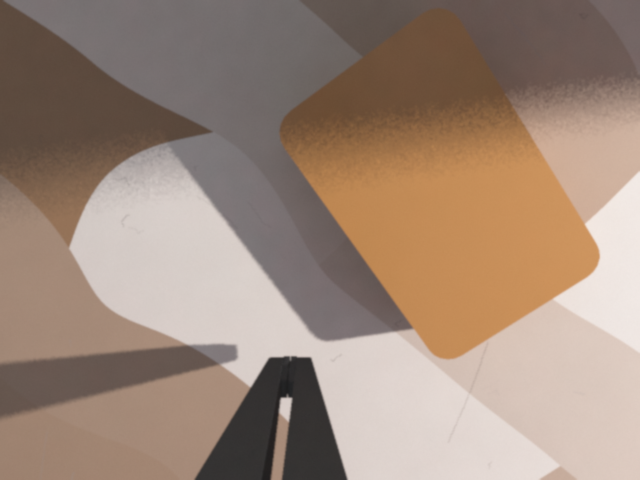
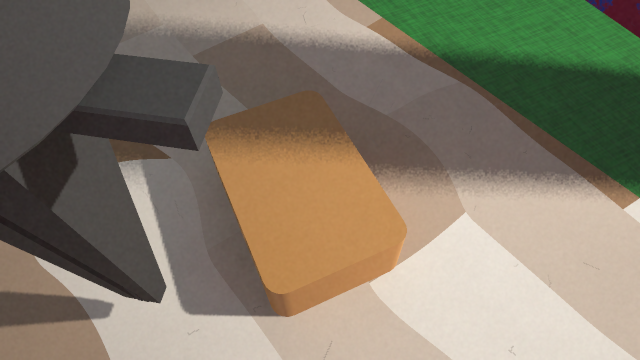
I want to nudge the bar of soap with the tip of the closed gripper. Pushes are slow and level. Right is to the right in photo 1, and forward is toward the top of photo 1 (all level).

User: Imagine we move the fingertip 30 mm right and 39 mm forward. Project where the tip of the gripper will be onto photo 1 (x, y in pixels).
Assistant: [399, 234]

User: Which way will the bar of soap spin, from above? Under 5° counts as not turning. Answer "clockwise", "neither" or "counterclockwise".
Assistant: neither
